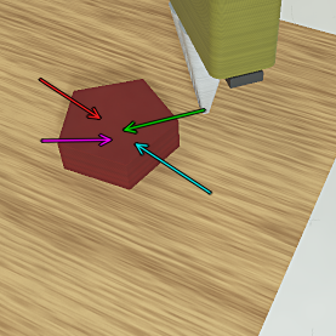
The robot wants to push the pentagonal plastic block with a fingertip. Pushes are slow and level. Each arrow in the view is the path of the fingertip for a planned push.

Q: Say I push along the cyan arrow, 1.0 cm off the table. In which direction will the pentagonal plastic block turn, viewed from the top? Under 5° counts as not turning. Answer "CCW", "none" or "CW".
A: none
